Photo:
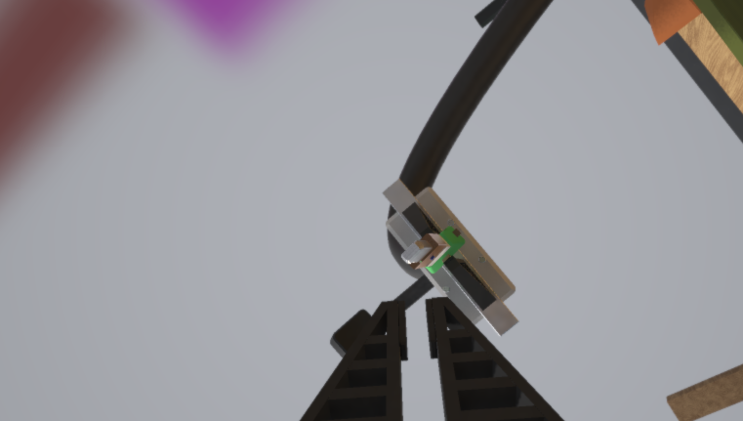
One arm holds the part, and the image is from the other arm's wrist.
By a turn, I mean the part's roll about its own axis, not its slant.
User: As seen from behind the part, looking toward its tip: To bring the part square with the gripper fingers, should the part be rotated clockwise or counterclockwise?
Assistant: counterclockwise
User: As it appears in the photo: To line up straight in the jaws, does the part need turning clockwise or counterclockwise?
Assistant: clockwise
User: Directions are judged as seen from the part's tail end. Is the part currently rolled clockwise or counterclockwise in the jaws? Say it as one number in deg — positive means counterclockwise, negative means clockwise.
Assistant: -4
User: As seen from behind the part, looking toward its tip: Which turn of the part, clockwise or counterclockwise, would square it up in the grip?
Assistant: counterclockwise
